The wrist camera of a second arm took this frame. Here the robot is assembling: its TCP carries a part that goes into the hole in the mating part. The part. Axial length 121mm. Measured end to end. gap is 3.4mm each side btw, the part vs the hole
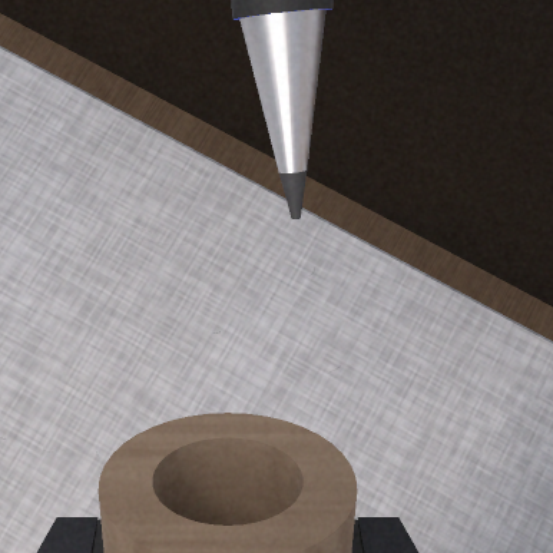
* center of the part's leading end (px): (296, 218)
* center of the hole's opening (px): (227, 478)
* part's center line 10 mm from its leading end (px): (287, 89)
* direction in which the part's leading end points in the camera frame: [0.10, 0.92, 0.38]
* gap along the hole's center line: 25 mm
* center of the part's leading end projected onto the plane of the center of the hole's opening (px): (285, 468)
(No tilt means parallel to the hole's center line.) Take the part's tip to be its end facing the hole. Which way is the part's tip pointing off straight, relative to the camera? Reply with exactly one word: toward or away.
toward
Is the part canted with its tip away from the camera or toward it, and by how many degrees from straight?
Tip toward the camera, 6°
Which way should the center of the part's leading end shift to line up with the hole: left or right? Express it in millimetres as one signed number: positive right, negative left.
-6
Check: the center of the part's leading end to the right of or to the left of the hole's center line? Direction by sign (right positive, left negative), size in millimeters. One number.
+6
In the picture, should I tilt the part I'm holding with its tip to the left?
Yes
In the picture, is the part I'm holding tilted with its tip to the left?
No
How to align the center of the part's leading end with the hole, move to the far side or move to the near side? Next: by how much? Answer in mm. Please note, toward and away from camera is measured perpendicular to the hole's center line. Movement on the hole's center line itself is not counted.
near side, 2 mm
